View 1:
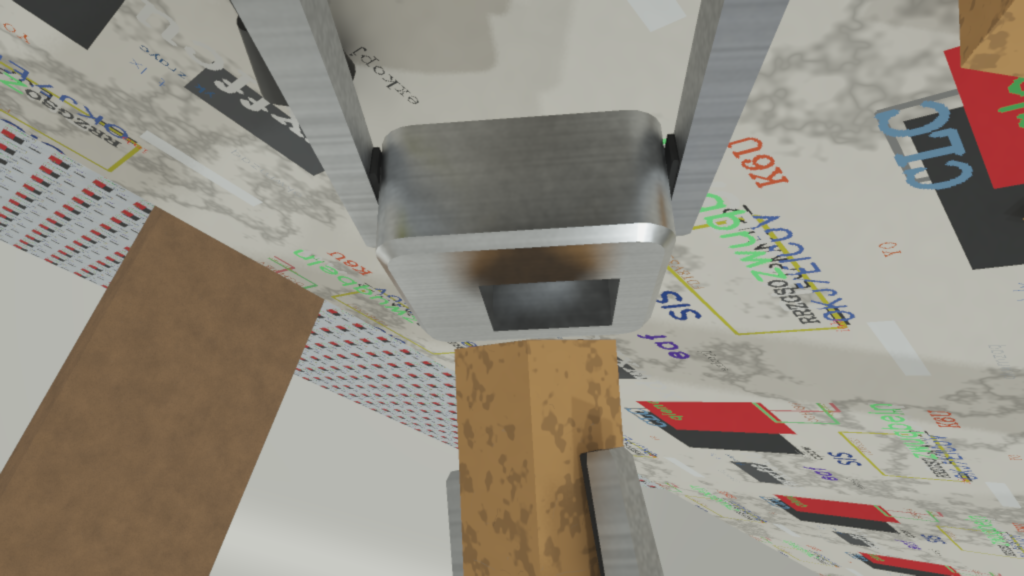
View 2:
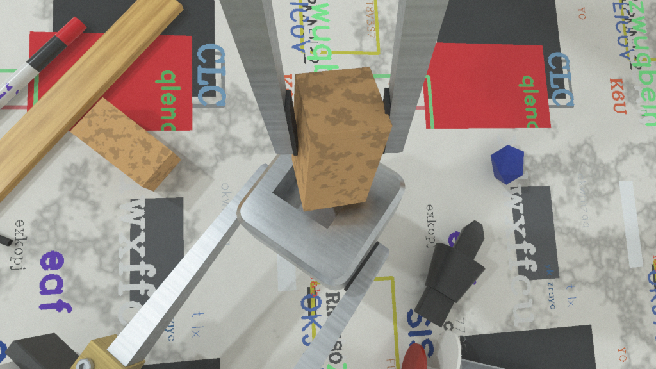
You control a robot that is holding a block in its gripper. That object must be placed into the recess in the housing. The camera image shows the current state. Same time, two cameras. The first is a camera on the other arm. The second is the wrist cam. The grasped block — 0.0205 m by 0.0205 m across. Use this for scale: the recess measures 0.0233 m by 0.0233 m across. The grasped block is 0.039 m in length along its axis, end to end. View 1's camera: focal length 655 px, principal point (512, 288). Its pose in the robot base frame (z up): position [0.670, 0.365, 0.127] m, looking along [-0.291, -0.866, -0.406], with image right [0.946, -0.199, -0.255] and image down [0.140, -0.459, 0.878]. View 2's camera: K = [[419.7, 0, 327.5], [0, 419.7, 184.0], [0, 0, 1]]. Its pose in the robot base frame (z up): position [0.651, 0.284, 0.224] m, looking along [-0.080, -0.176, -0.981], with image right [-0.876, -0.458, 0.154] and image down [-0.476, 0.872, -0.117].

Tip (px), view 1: (533, 344)
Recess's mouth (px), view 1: (550, 307)
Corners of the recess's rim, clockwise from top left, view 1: (478, 285), (620, 278), (612, 325), (493, 331)
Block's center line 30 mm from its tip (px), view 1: (544, 518)
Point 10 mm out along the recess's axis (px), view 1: (553, 360)
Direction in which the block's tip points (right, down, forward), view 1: [-0.05, -0.99, 0.14]
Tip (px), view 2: (327, 180)
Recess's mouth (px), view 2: (318, 183)
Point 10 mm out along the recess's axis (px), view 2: (316, 173)
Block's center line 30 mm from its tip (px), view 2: (338, 122)
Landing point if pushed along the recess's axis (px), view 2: (328, 186)
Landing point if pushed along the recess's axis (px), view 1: (532, 310)

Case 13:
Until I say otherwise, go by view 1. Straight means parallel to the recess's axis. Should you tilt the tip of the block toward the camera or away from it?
away

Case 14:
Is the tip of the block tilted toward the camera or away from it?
toward

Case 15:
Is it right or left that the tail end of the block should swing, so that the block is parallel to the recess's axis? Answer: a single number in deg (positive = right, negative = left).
-1

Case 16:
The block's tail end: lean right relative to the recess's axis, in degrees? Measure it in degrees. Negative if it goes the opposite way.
+1

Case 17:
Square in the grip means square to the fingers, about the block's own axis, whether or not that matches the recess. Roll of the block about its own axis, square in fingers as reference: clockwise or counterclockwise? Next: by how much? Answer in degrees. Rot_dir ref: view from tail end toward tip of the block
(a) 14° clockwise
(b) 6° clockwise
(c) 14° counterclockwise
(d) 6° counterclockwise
c

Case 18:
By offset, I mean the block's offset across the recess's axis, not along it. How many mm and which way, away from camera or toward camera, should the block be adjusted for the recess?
1.2 mm toward the camera.

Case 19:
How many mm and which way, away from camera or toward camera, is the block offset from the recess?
1.2 mm away from the camera.

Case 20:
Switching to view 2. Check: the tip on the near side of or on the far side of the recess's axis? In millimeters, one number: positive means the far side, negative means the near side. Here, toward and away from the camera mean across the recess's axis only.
-1.5

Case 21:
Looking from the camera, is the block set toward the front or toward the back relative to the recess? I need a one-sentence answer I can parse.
It is set toward the front.
